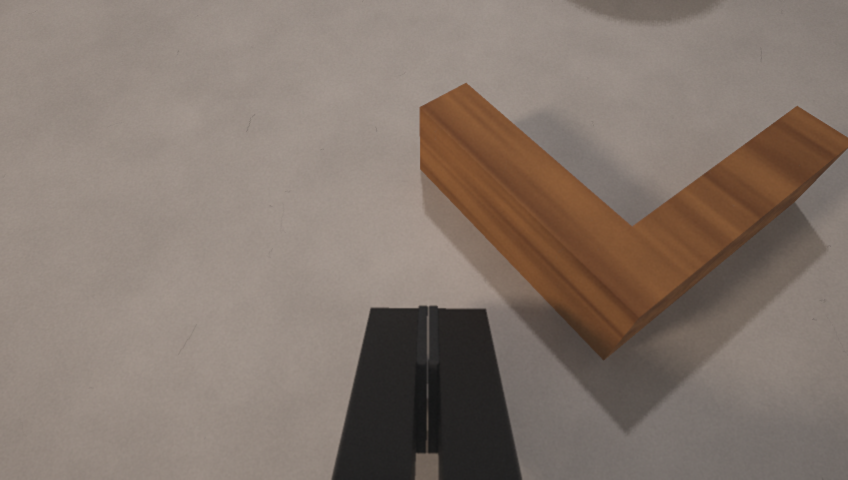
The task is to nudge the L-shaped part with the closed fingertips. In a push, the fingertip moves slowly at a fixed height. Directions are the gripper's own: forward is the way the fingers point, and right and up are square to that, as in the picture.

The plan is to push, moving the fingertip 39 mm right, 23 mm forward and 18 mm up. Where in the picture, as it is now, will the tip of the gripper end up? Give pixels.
(573, 244)

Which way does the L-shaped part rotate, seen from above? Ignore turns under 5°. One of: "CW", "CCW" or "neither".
neither

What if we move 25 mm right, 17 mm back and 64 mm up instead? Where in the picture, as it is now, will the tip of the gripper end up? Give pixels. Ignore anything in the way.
(576, 75)

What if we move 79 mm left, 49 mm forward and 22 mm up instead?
(181, 201)
